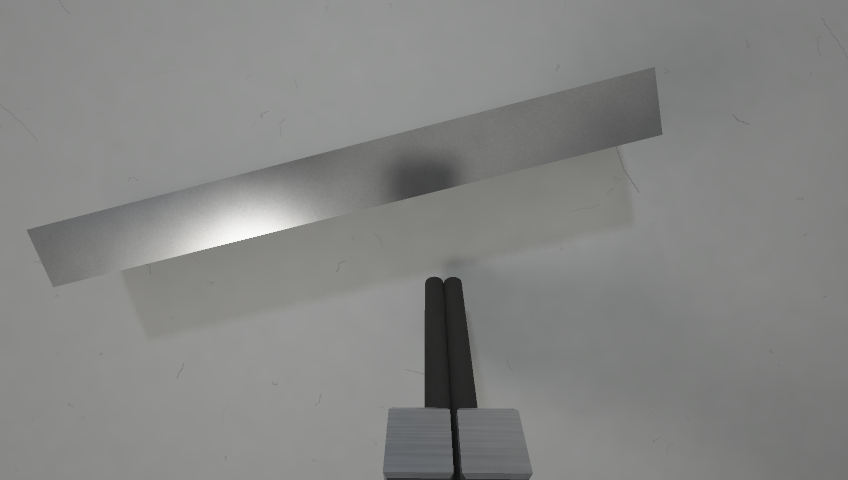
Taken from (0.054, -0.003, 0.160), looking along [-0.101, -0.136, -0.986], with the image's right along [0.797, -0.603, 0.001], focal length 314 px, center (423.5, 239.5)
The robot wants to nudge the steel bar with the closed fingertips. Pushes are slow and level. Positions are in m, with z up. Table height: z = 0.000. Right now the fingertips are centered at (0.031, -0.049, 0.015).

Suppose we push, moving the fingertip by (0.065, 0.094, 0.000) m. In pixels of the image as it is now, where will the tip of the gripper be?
(434, 34)

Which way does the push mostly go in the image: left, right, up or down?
up

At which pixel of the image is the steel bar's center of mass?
(346, 183)

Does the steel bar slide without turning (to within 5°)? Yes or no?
No
